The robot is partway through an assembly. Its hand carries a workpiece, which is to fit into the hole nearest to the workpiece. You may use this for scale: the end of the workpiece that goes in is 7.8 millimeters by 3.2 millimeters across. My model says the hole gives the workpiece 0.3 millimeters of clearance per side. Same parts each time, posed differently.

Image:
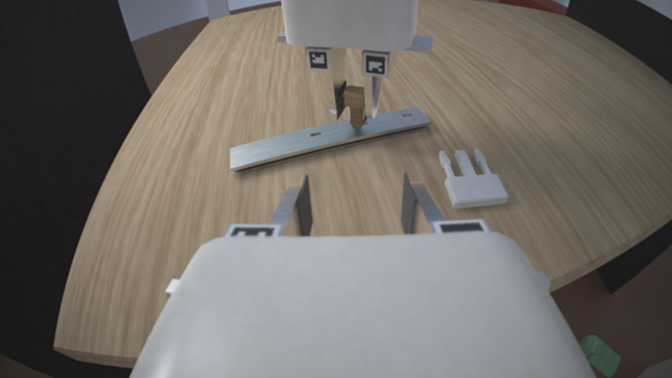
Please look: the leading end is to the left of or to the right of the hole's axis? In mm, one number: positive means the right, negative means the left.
-5
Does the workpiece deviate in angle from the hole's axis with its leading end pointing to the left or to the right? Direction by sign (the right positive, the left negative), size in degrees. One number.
0.0
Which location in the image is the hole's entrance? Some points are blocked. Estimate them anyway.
(363, 123)
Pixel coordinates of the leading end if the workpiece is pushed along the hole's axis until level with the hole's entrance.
(357, 129)

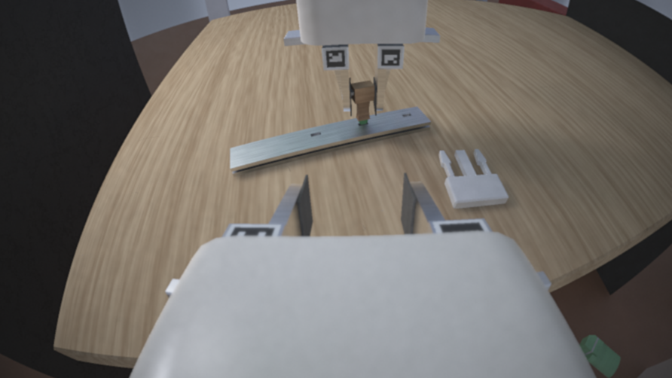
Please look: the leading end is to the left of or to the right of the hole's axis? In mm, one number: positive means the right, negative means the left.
0
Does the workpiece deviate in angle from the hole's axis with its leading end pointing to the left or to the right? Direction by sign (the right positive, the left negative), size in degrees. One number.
0.1
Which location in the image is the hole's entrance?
(363, 123)
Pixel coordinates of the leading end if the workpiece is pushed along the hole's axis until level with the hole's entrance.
(363, 123)

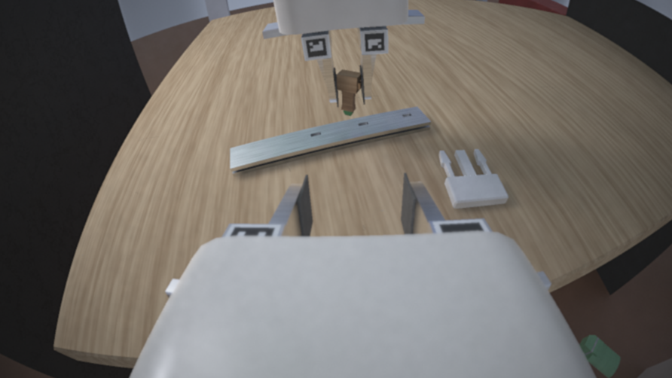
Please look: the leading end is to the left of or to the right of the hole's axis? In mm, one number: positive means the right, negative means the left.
-12
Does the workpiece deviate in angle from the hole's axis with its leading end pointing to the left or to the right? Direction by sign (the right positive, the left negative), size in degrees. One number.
-3.3
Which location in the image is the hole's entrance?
(363, 123)
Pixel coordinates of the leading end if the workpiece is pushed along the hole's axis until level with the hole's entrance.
(348, 126)

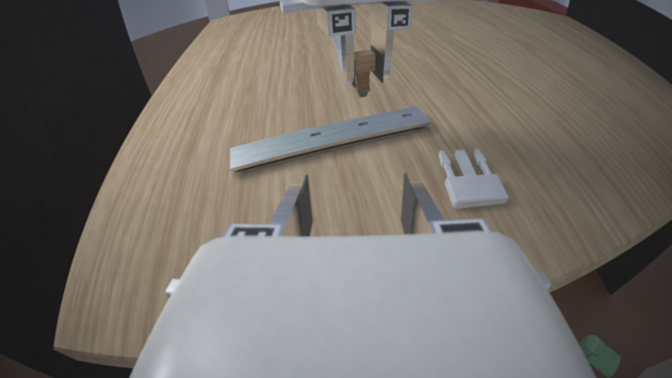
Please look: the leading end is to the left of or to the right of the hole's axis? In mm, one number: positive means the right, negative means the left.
0
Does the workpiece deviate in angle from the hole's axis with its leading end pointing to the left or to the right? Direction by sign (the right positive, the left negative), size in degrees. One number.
0.0
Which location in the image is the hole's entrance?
(363, 123)
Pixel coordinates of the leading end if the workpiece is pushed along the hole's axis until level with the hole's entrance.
(363, 123)

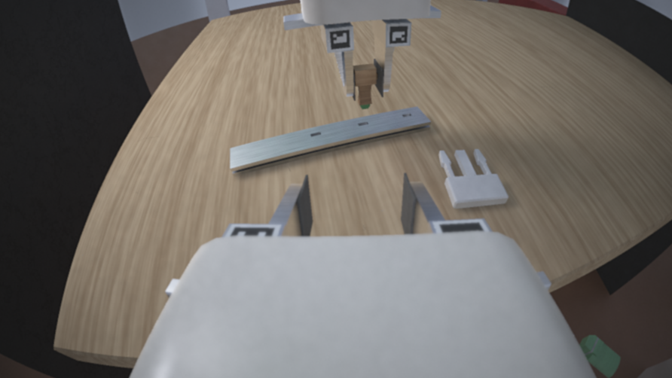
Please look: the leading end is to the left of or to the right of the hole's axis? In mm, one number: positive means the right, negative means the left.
2
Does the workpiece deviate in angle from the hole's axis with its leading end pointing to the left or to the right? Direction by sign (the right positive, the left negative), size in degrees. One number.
0.6
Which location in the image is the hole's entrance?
(363, 123)
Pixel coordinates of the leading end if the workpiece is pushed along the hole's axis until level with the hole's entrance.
(365, 123)

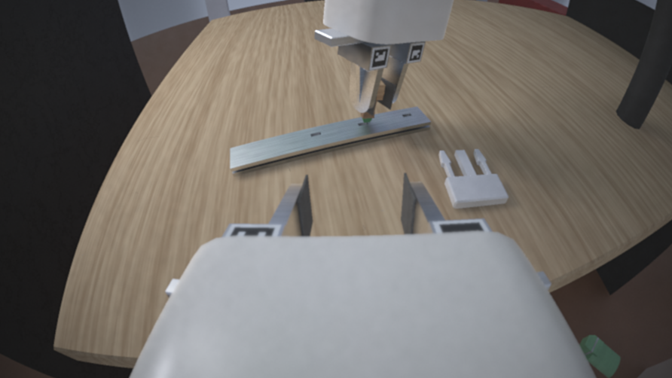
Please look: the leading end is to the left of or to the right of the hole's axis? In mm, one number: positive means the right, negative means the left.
3
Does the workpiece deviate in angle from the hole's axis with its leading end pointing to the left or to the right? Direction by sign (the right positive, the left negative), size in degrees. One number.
-8.4
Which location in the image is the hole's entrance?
(363, 123)
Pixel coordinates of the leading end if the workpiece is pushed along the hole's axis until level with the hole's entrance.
(366, 123)
